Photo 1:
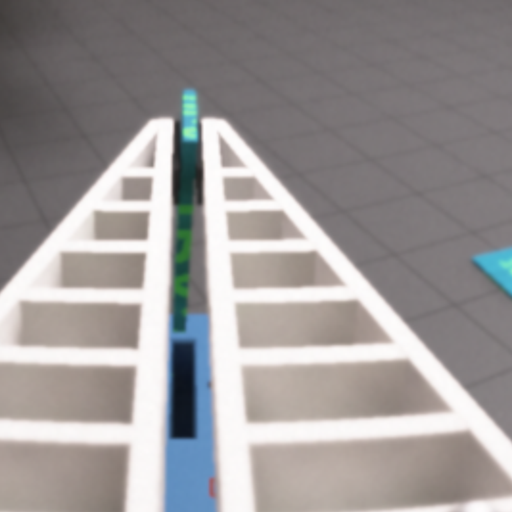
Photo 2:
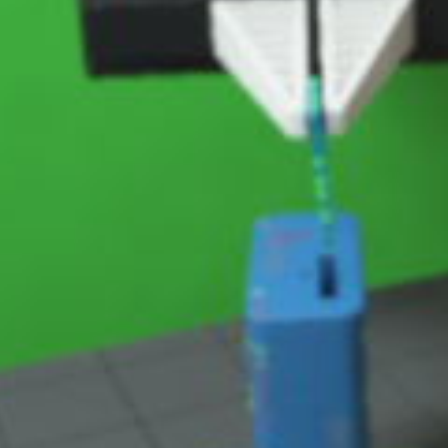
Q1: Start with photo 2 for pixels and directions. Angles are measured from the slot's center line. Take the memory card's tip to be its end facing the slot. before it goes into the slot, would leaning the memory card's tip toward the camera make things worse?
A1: no

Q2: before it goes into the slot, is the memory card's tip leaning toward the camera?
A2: no

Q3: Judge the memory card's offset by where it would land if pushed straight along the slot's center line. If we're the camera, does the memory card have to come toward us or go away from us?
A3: away from us

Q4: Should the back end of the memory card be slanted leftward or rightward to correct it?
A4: It should be slanted rightward.

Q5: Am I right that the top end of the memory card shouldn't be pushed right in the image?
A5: No
